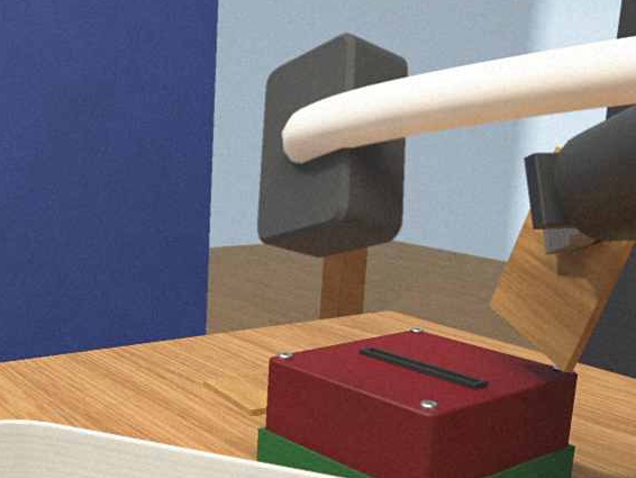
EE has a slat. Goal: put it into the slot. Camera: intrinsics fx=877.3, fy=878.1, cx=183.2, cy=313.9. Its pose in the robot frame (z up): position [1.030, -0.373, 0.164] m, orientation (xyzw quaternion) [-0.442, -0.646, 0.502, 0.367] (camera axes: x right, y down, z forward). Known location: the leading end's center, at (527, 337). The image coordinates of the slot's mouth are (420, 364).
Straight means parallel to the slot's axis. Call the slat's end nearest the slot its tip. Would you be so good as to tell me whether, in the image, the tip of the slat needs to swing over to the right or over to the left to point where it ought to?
It needs to swing 15° over to the right.
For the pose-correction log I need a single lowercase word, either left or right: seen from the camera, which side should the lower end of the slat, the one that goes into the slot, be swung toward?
right
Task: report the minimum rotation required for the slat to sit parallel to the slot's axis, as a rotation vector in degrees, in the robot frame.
[15, -6, 0]
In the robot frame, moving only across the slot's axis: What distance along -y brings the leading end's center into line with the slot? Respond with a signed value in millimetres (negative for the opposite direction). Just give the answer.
38.2
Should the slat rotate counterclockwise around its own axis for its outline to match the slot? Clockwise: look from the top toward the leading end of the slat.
Yes
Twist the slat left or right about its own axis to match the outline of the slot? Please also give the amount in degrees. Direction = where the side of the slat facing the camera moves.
Right, 24°
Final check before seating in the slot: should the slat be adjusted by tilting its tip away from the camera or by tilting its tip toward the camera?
It should be adjusted by tilting its tip 6° toward the camera.
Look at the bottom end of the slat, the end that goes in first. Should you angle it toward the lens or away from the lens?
toward
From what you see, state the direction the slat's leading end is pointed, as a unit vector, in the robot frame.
[-0.11, -0.26, -0.96]
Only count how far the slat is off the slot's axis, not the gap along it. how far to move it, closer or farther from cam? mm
farther, 3.2 mm
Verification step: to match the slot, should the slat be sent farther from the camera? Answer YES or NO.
YES
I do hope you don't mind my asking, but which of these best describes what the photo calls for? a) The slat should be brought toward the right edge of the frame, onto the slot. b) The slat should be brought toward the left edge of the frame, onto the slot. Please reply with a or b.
b
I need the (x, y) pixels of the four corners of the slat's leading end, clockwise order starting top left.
(488, 306), (495, 307), (572, 373), (563, 372)
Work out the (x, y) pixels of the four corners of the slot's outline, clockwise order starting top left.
(365, 349), (372, 348), (481, 380), (474, 382)
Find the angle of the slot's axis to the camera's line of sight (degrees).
75°
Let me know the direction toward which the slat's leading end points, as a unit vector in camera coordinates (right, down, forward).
[-0.24, 0.89, 0.40]
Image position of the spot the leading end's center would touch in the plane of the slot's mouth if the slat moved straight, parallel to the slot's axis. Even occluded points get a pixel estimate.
(522, 378)
